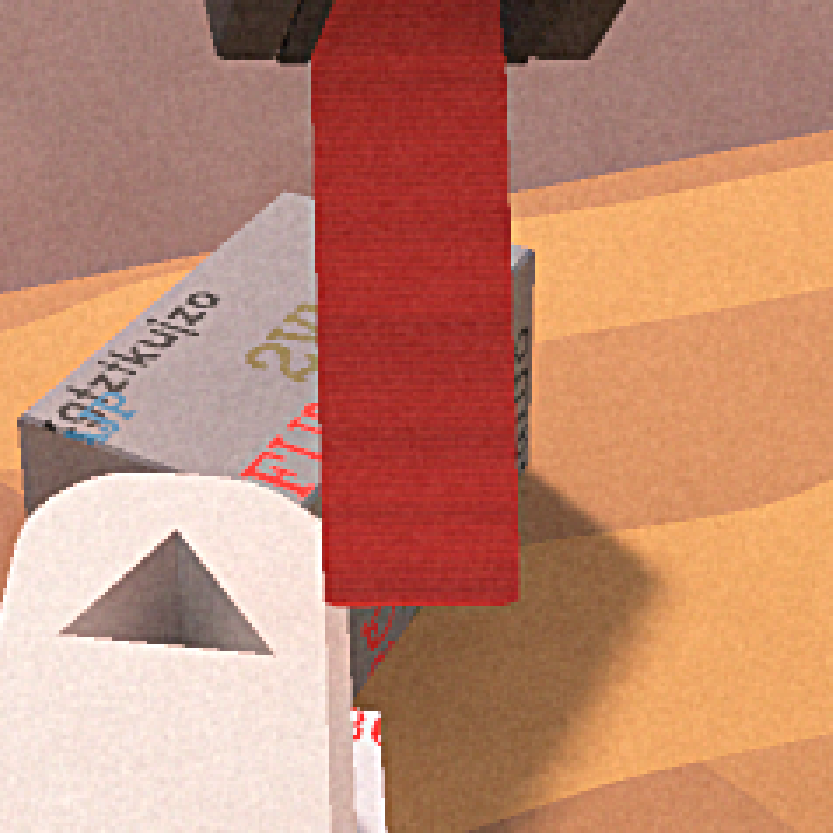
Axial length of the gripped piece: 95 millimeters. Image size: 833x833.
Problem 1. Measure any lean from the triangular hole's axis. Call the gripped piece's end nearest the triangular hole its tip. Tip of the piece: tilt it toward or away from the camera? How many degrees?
Away, 22°
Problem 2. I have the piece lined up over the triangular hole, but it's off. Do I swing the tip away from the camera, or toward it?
Away from the camera.
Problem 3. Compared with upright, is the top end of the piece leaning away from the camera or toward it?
away
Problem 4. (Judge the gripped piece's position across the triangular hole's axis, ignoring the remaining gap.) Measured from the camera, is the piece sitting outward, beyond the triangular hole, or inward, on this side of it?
Inward
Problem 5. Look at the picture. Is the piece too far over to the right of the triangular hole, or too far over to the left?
right
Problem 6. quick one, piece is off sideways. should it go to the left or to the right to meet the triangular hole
to the left
